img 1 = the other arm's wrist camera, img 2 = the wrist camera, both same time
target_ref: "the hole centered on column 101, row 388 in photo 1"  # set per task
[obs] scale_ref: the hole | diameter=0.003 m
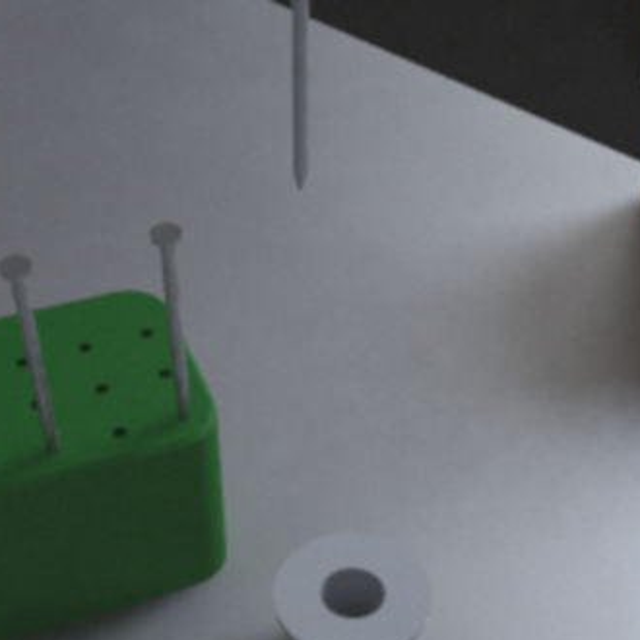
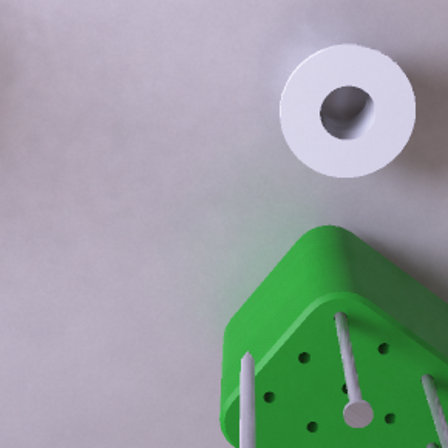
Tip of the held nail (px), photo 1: (300, 191)
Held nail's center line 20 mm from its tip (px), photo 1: (299, 86)
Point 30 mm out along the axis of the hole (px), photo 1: (82, 266)
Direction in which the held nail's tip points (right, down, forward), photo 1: [-0.03, 0.63, 0.78]
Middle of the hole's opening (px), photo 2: (348, 388)
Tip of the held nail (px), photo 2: (247, 352)
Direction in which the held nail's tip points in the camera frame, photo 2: [0.00, -0.35, 0.94]
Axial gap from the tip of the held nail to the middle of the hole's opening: 44.4 mm
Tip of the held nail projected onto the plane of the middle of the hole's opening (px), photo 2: (247, 260)
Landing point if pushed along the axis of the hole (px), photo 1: (300, 379)

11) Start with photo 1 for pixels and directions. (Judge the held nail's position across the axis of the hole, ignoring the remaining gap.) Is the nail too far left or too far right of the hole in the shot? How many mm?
Right, 39.6 mm

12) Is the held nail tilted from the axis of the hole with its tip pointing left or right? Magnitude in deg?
0 degrees
